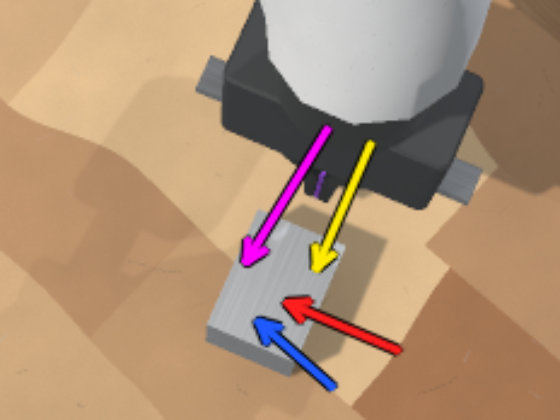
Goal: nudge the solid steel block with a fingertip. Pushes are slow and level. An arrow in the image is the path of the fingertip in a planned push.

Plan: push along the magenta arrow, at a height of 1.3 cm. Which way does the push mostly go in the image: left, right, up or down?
down

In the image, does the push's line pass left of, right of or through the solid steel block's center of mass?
Left of it

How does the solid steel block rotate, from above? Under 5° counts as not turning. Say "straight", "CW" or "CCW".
CCW
